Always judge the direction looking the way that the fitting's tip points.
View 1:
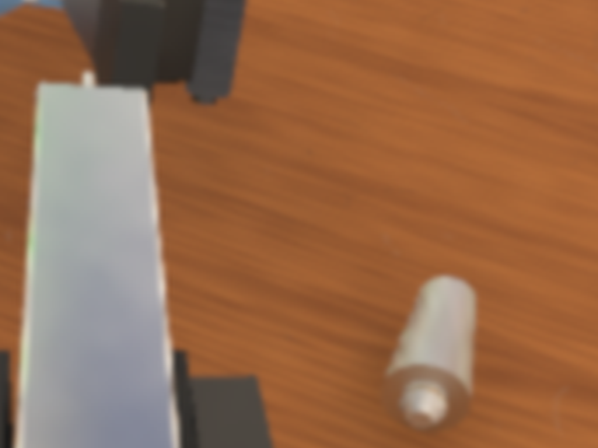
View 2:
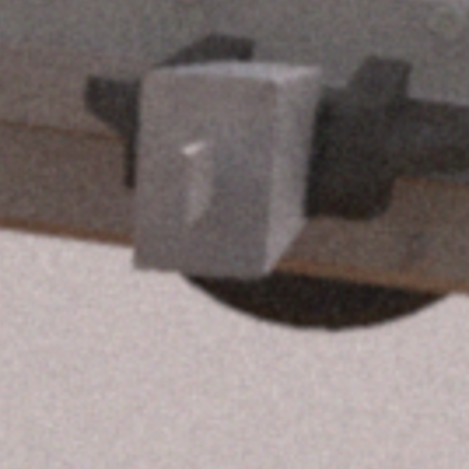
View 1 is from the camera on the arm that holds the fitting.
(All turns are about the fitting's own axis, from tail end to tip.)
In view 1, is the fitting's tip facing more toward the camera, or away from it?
Away
